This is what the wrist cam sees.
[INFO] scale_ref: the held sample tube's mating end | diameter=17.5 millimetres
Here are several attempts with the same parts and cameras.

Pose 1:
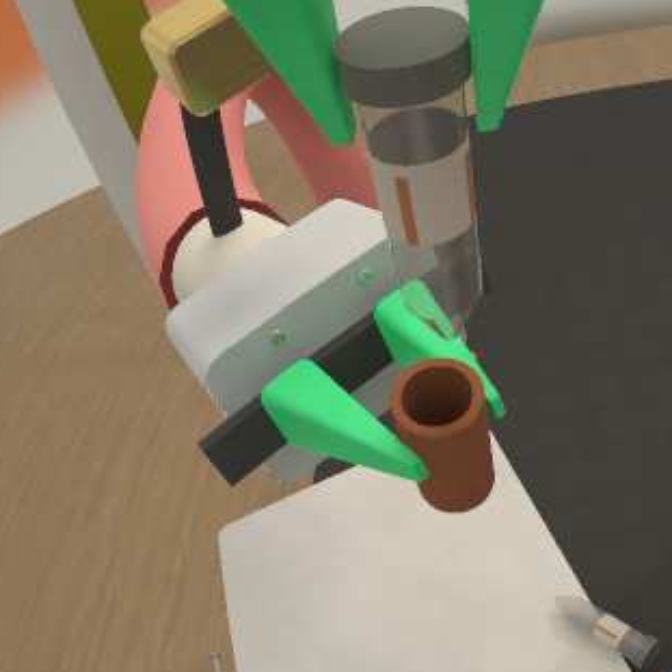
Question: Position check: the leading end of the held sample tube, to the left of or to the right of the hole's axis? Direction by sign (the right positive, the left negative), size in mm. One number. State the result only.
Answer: +6.0
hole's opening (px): (436, 395)

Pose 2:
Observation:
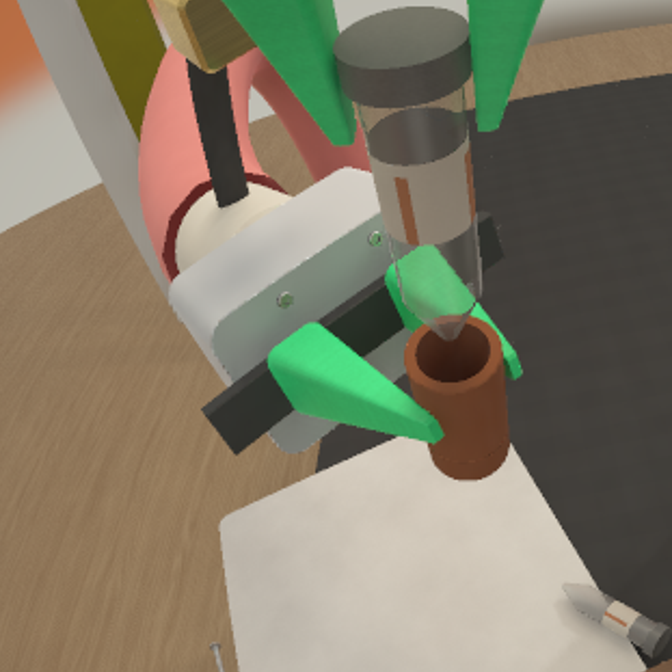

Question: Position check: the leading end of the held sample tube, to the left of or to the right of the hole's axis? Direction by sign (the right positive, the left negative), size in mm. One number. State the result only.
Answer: 0.0
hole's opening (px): (452, 351)

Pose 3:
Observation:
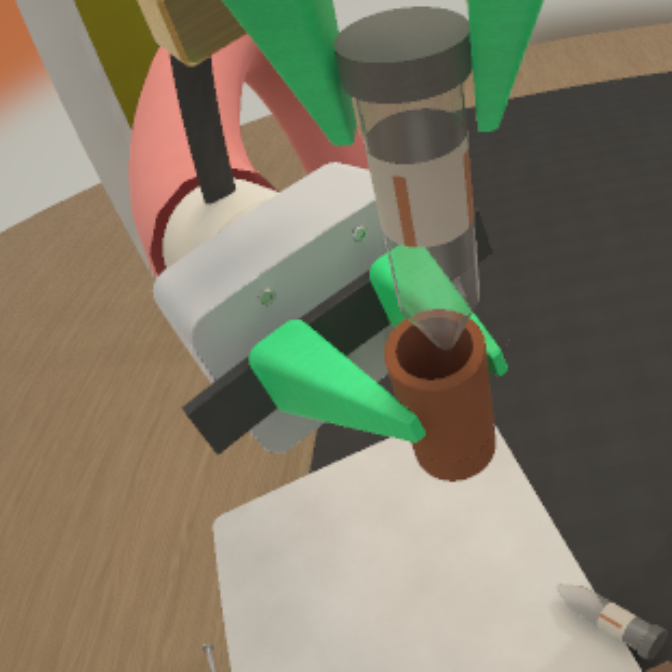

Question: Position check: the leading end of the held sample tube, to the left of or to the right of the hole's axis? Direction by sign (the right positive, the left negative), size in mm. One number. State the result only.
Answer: +2.9
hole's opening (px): (434, 347)

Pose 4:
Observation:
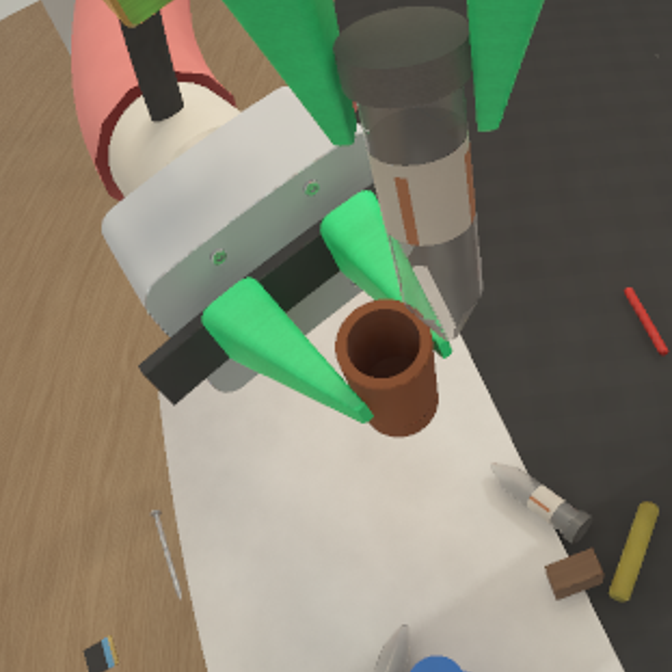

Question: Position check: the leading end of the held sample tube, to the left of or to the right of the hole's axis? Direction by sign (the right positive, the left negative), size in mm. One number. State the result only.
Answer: +15.8
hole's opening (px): (383, 343)
